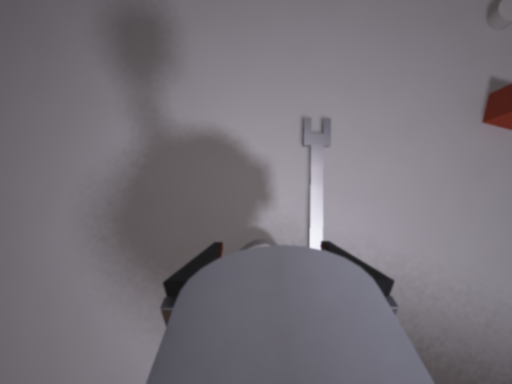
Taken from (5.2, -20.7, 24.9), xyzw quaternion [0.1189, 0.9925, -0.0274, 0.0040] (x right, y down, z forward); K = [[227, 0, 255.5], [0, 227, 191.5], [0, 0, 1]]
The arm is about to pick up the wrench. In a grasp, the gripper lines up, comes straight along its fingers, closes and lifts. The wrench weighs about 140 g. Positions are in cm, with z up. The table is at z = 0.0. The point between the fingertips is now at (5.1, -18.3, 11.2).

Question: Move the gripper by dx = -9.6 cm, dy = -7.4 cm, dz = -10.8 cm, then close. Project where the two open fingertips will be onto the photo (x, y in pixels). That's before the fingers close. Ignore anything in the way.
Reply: (308, 139) and (362, 138)

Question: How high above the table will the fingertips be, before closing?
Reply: 0.4 cm

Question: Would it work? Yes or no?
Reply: No
